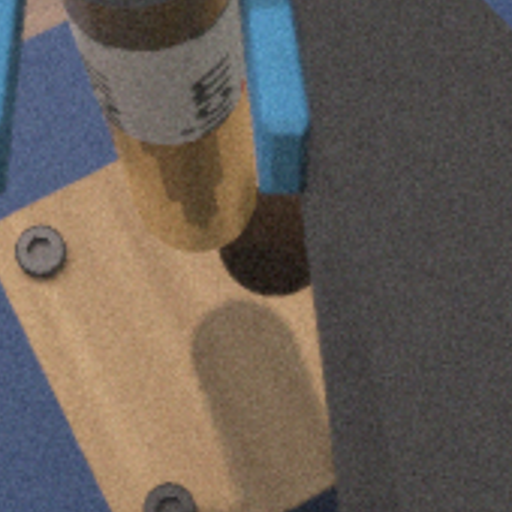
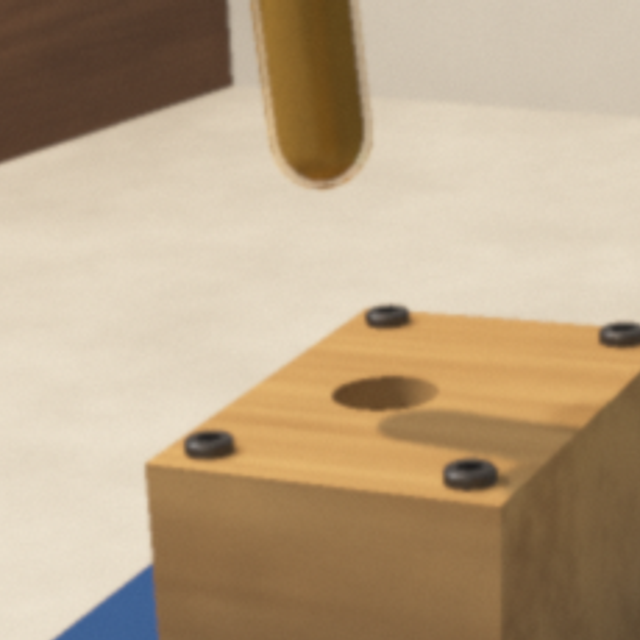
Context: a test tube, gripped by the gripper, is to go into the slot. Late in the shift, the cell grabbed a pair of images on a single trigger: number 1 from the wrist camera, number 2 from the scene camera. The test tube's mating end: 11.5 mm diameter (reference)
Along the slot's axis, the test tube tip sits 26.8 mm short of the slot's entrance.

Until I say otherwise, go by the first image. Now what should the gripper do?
Tilt the test tube's upper end 4 deg to the right and 2 deg toward the bottom of the picture, pivoting on its tip. Move the test tube 9 mm to the right and 2 mm toward the top of the picture. Then guide it straight in.
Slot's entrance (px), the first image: [273, 240]
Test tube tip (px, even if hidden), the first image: [198, 206]
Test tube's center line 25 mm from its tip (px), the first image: [181, 127]
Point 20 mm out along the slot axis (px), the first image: [284, 200]
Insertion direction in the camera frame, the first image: [0.03, 0.36, 0.93]
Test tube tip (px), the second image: [327, 187]
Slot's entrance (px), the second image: [384, 393]
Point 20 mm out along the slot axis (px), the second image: [379, 227]
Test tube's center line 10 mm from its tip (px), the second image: [316, 97]
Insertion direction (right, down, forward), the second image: [0.09, 0.90, 0.43]
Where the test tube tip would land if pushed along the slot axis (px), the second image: [336, 415]
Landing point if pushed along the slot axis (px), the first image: [196, 258]
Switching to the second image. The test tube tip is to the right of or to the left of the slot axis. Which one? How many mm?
6 mm left
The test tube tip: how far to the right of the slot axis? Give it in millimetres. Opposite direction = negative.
-6
